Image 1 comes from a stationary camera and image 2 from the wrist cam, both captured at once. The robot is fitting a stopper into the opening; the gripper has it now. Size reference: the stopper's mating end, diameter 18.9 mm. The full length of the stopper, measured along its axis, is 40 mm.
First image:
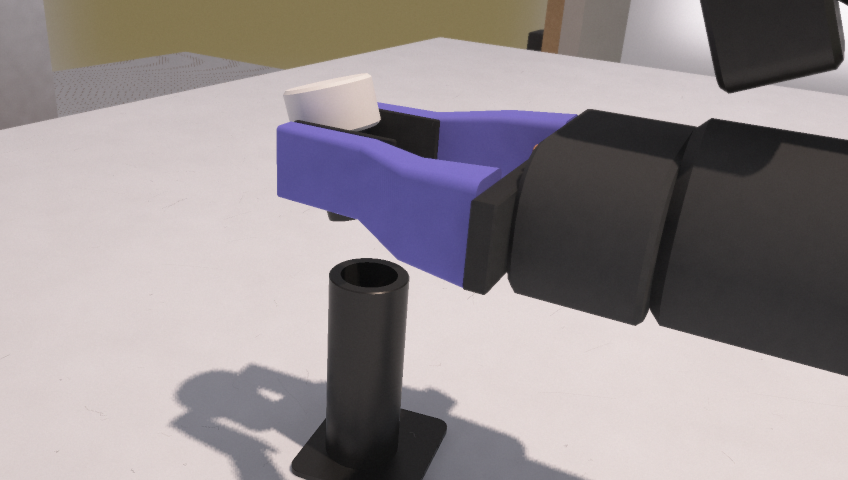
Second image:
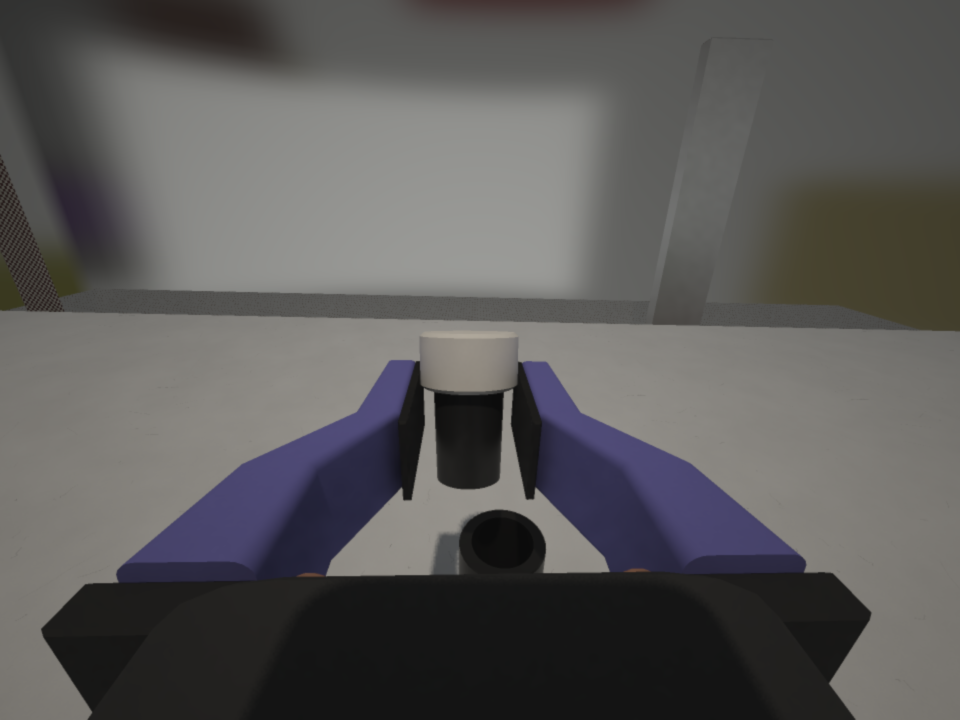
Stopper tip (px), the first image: (356, 212)
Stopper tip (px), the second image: (468, 475)
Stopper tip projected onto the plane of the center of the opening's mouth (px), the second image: (467, 543)
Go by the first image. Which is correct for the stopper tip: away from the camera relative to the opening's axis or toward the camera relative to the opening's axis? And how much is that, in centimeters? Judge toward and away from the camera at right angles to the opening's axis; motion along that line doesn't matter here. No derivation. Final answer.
Toward, 0.98 cm
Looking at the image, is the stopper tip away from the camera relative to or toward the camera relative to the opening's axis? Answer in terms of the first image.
Toward
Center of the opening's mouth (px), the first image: (369, 274)
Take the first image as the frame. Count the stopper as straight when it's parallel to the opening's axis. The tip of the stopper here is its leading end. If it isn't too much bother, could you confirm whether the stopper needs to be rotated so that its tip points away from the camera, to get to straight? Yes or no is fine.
Yes
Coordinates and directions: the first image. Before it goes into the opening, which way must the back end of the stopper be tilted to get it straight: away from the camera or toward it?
The back end must be tilted 8° toward the camera.
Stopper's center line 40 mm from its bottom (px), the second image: (469, 333)
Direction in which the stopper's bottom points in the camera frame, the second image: [-0.01, 0.99, 0.11]
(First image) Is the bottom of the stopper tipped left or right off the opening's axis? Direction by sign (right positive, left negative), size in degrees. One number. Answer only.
+15
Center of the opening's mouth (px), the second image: (502, 541)
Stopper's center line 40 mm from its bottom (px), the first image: (326, 82)
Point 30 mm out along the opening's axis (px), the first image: (373, 189)
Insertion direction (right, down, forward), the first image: [-0.07, 0.92, 0.39]
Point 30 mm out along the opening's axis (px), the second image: (507, 462)
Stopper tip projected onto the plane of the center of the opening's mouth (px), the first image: (354, 287)
